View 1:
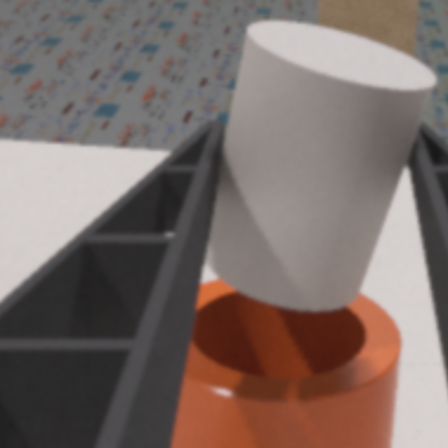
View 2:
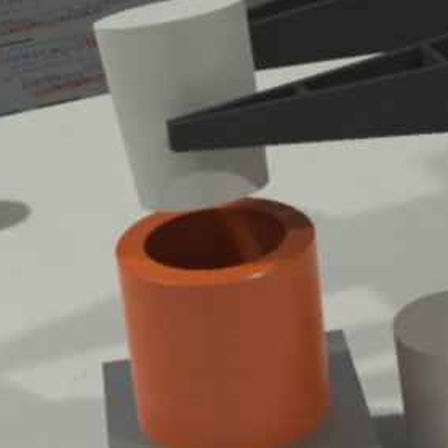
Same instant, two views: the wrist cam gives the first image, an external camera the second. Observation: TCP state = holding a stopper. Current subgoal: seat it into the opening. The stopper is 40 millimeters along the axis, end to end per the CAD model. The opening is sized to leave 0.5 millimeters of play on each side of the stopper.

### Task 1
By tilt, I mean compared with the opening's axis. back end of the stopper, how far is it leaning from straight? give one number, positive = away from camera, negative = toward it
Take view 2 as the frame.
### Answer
+10.4°
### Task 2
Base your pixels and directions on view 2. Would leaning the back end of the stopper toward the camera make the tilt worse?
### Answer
No
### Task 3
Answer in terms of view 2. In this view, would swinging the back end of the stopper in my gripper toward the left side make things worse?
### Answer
Yes
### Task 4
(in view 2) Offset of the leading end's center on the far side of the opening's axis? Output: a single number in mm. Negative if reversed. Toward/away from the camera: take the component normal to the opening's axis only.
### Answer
-0.3
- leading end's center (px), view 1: (282, 267)
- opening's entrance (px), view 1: (278, 328)
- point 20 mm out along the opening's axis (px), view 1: (284, 223)
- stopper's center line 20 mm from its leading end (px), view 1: (311, 162)
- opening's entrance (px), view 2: (214, 238)
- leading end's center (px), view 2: (204, 191)
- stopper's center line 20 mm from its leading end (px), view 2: (186, 101)
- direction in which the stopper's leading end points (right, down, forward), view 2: [0.19, 0.96, 0.23]
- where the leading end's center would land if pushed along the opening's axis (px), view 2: (210, 239)
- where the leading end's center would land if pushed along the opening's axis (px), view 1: (278, 325)
